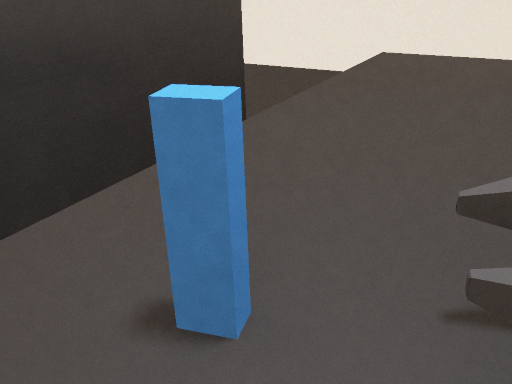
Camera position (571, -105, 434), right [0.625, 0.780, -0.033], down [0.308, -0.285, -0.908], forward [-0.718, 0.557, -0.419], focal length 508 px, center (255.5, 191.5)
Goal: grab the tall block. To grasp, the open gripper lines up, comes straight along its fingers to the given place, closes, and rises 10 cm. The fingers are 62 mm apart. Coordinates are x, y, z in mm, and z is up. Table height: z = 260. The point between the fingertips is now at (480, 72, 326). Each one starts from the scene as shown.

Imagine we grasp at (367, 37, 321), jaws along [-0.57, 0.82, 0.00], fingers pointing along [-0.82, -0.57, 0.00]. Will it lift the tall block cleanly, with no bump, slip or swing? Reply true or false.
false

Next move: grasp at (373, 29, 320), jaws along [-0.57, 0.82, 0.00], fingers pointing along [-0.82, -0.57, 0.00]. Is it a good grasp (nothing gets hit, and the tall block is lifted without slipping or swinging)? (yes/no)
no

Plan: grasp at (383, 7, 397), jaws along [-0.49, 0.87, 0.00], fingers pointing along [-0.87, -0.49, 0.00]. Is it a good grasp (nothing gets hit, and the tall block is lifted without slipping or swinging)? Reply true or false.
false

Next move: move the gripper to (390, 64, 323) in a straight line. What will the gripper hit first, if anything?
Nothing
